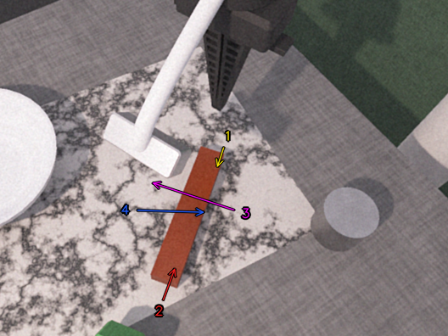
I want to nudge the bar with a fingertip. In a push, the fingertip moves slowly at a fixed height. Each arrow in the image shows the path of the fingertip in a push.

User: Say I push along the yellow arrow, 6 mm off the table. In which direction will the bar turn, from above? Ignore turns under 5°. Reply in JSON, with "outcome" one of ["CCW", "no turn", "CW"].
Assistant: {"outcome": "no turn"}
